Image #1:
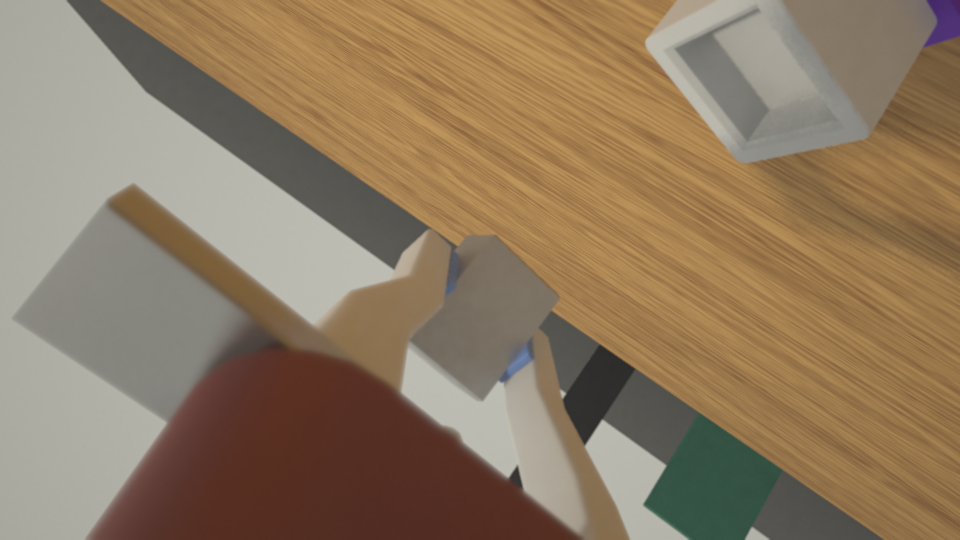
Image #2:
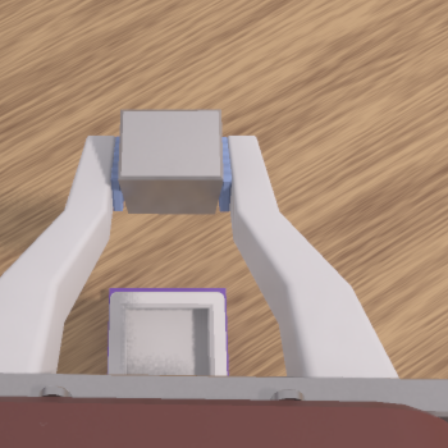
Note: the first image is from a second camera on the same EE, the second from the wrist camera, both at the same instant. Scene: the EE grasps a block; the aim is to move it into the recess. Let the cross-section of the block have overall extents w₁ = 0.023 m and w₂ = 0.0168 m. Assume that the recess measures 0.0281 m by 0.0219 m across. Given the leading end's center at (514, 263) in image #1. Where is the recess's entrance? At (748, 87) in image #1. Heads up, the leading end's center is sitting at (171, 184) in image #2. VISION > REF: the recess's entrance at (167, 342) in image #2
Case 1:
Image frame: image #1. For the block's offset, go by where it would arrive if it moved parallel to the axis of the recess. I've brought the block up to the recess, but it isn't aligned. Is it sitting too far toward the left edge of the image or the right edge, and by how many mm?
The left edge, 18.8 mm

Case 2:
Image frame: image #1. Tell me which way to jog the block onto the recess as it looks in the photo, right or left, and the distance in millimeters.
Right, 18.8 millimeters

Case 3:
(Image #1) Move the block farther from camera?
No

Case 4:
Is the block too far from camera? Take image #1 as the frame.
Yes

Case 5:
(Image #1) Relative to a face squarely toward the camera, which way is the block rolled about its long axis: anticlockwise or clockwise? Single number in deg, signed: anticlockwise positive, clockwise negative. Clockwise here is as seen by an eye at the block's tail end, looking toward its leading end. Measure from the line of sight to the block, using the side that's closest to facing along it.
-21.1

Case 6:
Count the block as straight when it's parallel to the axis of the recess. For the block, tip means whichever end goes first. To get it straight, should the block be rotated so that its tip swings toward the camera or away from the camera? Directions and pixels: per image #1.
Away from the camera

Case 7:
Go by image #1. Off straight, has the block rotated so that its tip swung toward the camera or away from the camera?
Toward the camera

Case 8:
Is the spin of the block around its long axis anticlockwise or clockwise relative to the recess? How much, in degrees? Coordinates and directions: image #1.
clockwise, 0.5°

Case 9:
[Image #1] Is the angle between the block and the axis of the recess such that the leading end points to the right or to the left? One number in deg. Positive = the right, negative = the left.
0.9
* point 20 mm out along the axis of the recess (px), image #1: (700, 156)
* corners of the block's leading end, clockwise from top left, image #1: (471, 235), (496, 234), (558, 294), (529, 289)
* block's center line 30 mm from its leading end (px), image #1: (437, 361)
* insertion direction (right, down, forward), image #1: [0.59, -0.76, 0.26]
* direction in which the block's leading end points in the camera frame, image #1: [0.61, -0.76, 0.21]
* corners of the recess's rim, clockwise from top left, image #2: (125, 307), (209, 307), (211, 378), (123, 378)
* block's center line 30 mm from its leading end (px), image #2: (170, 145)
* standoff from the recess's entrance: 48.6 mm
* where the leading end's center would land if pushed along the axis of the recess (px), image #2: (171, 217)
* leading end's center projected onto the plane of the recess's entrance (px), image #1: (619, 125)

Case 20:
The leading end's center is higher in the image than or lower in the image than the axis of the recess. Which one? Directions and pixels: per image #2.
higher

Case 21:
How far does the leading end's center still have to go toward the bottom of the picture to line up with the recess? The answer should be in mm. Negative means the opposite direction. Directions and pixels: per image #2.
41.3
